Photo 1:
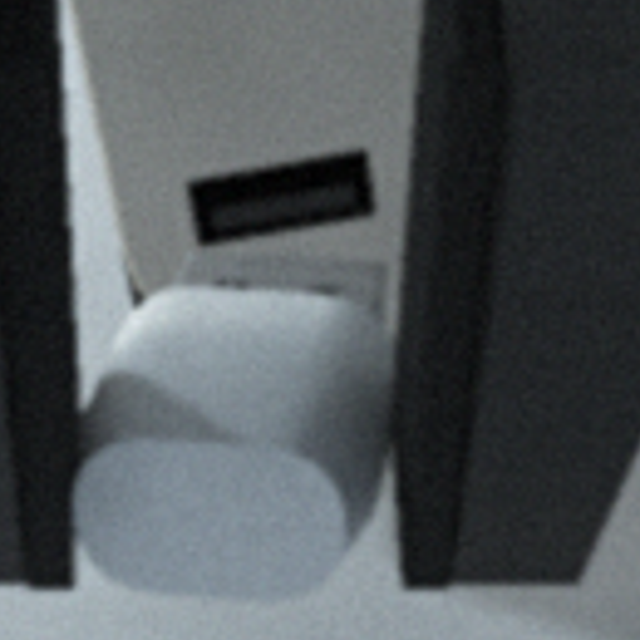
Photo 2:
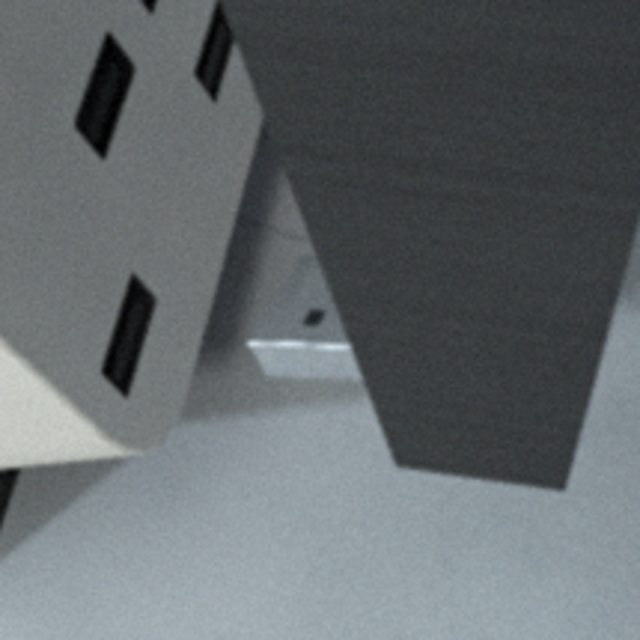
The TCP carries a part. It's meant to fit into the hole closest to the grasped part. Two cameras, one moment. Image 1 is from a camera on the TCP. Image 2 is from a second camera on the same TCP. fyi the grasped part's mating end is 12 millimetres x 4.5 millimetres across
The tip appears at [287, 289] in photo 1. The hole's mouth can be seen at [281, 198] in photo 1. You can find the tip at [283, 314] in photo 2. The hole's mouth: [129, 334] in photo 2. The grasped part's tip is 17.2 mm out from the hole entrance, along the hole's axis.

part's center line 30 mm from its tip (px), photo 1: [208, 520]
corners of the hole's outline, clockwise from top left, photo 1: [184, 181], [367, 147], [378, 216], [197, 248]
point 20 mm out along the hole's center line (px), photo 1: [290, 307]
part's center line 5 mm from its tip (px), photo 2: [329, 315]
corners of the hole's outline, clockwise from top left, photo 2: [131, 270], [157, 299], [127, 400], [99, 373]
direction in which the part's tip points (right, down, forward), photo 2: [-0.90, -0.07, 0.44]
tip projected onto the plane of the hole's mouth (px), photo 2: [129, 335]
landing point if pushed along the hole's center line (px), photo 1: [280, 198]

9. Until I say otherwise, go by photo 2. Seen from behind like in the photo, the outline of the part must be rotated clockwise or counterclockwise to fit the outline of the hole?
counterclockwise

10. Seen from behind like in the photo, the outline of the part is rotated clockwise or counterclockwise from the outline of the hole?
clockwise

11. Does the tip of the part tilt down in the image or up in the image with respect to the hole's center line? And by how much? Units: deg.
up, 7.4°

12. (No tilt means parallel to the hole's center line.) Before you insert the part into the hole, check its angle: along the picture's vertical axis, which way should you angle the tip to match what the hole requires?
Down

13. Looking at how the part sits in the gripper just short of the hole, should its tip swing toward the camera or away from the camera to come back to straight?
Its tip should swing 5.8° toward the camera.

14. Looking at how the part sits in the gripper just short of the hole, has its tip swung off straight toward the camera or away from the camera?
Its tip has swung 5.8° away from the camera.

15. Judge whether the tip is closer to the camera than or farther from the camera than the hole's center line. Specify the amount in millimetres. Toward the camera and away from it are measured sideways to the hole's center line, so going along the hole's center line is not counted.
closer, 0.1 mm

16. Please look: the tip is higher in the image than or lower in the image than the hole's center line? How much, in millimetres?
0.0 mm
